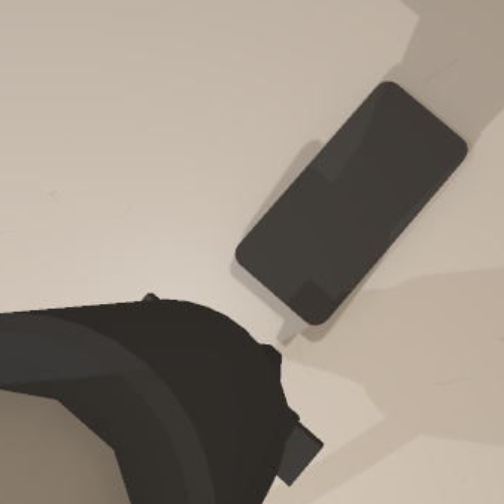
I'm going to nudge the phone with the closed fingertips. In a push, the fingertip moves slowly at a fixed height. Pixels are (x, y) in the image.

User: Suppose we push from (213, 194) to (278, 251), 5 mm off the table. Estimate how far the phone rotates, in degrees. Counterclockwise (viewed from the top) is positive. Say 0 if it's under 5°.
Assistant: 14
